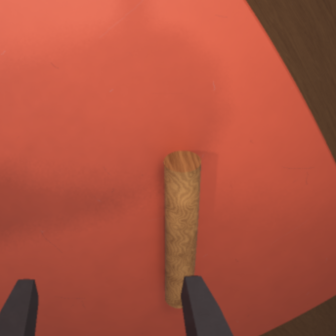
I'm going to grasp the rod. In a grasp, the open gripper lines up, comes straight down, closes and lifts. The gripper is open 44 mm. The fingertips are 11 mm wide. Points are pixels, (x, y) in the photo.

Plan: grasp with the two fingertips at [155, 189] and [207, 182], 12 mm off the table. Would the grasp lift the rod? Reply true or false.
true
